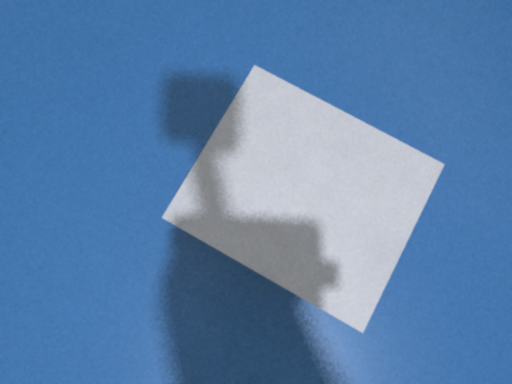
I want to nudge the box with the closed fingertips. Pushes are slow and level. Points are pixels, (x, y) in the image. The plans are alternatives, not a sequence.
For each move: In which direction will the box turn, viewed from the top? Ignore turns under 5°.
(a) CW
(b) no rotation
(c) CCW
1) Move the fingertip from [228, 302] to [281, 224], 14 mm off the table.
b
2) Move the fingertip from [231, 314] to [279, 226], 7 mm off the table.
b
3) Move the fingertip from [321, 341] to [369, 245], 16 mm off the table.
c
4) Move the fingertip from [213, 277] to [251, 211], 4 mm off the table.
a
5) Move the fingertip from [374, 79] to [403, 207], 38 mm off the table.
a
